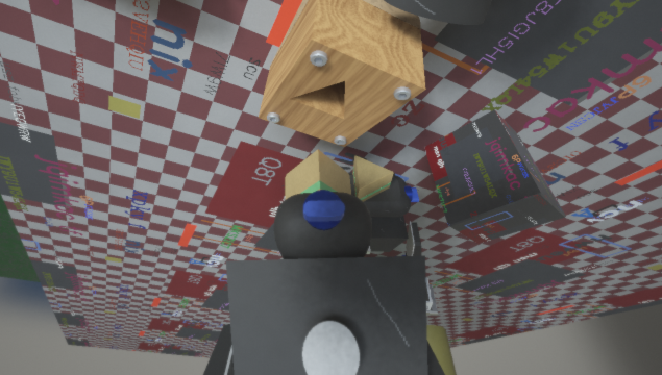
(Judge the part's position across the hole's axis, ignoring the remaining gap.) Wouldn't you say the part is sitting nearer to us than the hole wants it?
No
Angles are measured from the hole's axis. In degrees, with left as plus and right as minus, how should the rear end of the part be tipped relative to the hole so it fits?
+8°
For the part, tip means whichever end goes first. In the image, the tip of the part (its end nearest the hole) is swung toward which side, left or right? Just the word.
left
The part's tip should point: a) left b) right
b
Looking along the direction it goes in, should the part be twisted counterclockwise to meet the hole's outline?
No.
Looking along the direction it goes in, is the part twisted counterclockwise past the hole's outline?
Yes.
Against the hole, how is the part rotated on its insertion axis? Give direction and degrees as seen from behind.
Anticlockwise 26°
